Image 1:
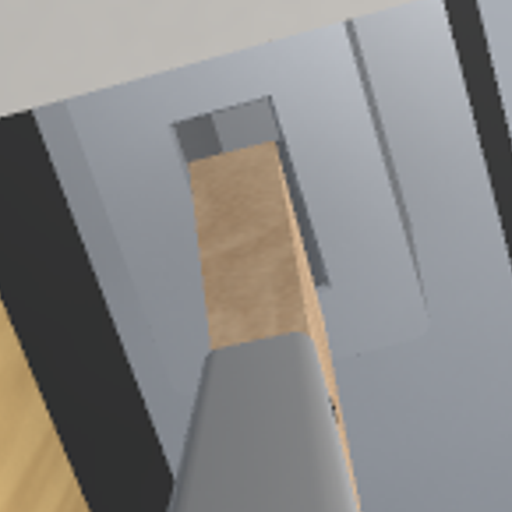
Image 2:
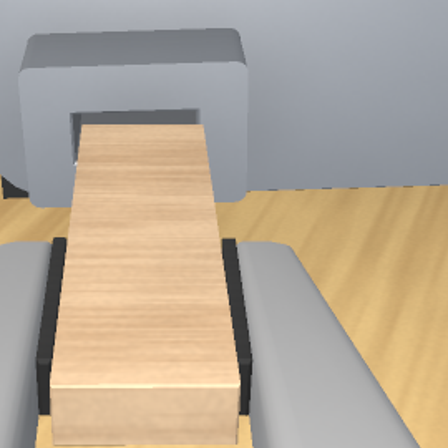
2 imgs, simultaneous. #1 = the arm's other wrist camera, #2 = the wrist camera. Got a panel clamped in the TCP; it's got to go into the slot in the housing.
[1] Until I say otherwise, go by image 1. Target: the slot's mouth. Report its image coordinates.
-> [251, 208]

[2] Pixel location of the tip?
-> [257, 241]

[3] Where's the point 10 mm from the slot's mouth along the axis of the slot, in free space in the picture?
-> [258, 285]

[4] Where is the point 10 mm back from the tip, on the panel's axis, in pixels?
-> [269, 319]

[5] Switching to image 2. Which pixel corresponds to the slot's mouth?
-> [135, 137]

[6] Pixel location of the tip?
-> [142, 146]

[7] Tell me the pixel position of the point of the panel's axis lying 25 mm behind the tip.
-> [143, 235]

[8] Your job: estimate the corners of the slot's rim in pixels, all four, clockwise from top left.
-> [72, 114], [196, 111], [197, 159], [75, 163]

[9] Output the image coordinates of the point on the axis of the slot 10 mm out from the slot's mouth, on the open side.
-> [135, 170]

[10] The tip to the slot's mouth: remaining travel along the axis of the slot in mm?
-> 3.0 mm

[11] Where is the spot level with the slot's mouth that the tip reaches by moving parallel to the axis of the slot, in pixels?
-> [142, 137]

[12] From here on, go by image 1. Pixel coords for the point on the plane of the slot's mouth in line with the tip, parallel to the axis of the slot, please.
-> [255, 219]

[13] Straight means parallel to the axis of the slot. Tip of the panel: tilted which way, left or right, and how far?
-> 2° to the left

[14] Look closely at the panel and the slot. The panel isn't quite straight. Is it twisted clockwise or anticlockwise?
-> clockwise

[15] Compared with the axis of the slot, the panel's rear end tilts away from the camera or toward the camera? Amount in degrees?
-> 0°

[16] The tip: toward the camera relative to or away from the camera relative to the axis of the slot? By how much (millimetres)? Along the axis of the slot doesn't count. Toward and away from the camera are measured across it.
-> 0.9 mm away

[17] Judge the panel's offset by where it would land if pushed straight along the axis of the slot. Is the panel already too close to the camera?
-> No

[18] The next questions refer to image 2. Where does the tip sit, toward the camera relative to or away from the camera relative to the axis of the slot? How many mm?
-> 0.0 mm

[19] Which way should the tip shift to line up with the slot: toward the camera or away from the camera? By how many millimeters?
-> 0.0 mm
